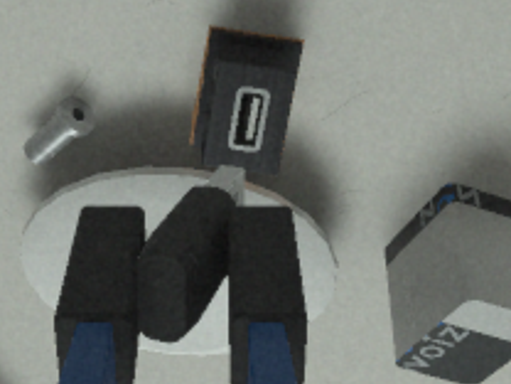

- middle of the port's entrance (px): (248, 119)
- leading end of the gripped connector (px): (232, 198)
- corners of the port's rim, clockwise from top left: (242, 91), (264, 94), (255, 147), (233, 144)
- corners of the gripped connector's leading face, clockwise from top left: (220, 164), (245, 167), (243, 232), (219, 228)
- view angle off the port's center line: 23°
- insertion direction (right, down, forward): [0.00, -0.29, 0.96]
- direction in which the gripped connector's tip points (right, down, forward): [0.30, -0.21, 0.93]
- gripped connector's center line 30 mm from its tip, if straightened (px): (235, 302)
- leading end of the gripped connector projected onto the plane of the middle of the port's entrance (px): (229, 119)
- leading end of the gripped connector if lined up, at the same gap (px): (256, 198)
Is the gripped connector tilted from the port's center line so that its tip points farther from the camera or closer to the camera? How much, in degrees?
farther, 6°
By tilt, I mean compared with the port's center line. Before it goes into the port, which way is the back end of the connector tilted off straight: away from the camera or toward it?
The back end is tilted 6° toward the camera.
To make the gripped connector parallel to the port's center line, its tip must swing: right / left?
left
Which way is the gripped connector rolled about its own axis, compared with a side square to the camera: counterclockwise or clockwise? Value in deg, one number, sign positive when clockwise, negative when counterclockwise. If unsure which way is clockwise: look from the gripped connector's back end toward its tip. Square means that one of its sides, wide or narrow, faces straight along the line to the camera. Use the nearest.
-32
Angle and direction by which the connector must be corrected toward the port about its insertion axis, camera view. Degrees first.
9° clockwise
